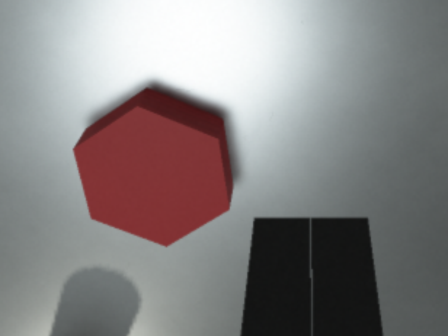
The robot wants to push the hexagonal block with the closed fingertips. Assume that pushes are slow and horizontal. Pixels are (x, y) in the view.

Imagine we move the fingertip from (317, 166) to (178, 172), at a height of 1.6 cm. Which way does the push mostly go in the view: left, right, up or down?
left

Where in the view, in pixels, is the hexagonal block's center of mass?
(156, 168)

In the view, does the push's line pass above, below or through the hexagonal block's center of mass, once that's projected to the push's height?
Through it

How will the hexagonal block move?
It slides along with almost no turn.
